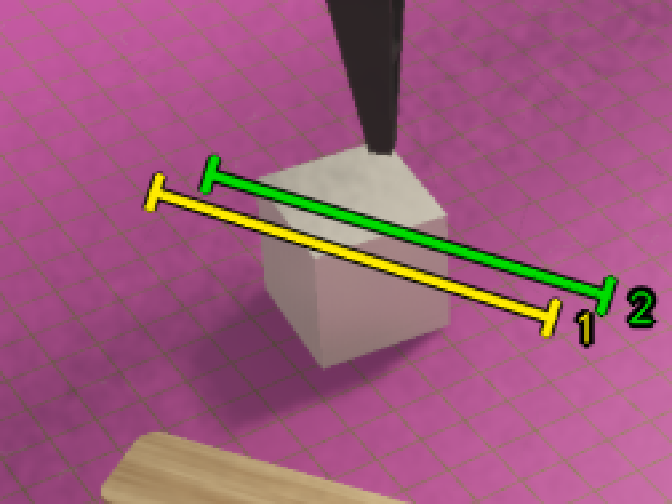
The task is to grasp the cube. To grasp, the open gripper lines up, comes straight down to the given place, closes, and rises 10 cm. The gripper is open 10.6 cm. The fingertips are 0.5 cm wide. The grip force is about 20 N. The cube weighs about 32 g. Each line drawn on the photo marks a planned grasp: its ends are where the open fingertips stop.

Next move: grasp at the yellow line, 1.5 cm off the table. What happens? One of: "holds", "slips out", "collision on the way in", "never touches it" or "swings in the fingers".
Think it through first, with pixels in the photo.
Open fingertips: [154, 192] and [550, 318]
Way in: clear.
The fingers overlap it by 1.8 cm from their tips.
Width at the pads: 4.2 cm
Once gripped, the pads press on it about 25° from head-on.
Weight: about 32 g
Center of mass: [353, 252], 0.1 cm horizontally from the middle of where it's gripped
The pads can hold that.
Answer: holds
